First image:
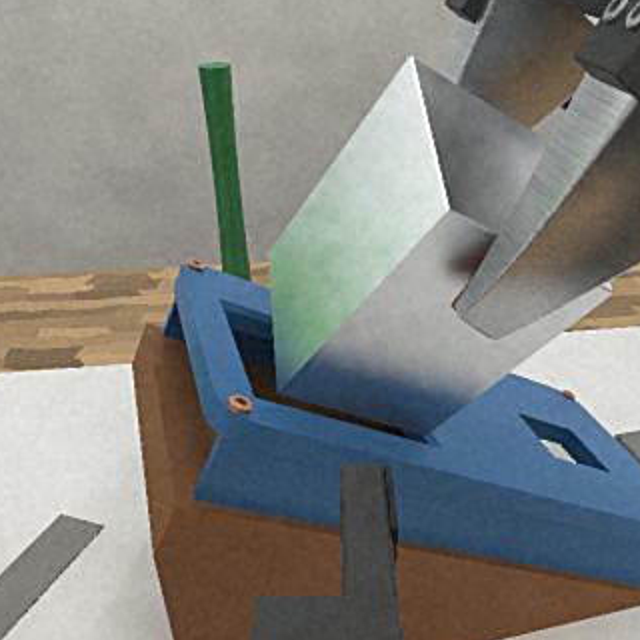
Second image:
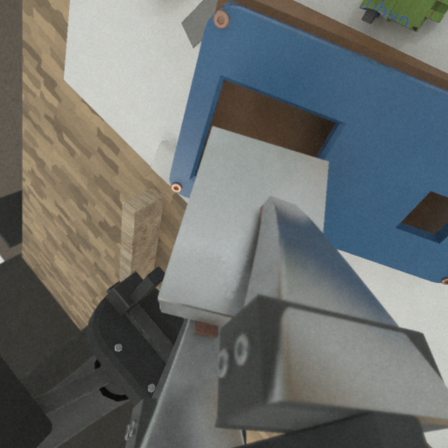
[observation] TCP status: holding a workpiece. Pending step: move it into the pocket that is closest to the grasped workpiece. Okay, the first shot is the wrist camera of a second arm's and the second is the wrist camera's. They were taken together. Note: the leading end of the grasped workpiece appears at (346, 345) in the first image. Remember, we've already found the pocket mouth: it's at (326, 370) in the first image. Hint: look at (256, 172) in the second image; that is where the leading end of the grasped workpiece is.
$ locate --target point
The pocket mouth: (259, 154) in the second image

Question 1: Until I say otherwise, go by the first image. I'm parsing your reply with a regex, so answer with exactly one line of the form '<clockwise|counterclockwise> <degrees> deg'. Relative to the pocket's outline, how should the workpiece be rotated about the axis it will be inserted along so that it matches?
clockwise 2.5 deg

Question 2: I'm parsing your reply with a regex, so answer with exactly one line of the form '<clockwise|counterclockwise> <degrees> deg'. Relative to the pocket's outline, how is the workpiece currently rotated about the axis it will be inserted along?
counterclockwise 2.5 deg

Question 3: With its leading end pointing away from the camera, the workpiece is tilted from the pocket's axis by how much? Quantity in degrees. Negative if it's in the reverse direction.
20.9

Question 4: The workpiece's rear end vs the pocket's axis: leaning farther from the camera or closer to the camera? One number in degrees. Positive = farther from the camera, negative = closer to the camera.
-20.9

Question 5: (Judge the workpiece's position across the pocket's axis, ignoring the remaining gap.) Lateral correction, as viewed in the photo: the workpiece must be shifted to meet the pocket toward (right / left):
Left

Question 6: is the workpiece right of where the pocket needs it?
yes

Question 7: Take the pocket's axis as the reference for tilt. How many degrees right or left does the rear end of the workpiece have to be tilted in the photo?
13.4° left.

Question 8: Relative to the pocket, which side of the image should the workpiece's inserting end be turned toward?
Right

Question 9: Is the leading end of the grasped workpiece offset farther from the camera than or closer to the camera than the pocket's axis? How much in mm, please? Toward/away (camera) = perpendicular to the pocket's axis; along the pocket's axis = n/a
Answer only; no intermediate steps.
Closer, 3.2 mm

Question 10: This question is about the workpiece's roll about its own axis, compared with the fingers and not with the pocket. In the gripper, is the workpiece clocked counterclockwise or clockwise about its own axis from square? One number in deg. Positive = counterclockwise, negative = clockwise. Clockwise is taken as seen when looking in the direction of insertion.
11.0
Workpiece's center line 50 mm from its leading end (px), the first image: (462, 225)
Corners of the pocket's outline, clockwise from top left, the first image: (226, 302), (374, 351), (434, 442), (259, 395)
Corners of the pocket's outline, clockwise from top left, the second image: (223, 80), (339, 125), (288, 211), (193, 178)
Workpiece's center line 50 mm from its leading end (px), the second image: (233, 278)
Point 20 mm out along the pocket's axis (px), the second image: (256, 177)
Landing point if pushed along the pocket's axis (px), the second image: (257, 160)
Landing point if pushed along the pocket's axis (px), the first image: (330, 376)

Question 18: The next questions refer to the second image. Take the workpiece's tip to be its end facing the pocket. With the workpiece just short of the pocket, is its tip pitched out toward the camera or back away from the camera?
Out toward the camera

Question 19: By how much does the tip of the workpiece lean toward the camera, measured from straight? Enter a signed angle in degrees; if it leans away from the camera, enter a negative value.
24.5°
